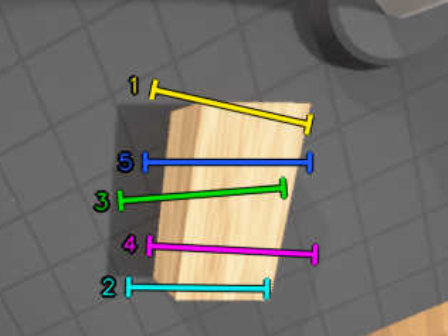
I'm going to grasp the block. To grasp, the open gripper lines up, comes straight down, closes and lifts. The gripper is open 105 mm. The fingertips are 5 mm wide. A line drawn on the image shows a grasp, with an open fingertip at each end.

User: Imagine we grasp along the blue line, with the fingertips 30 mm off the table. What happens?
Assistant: It's held firmly, and lifts cleanly.
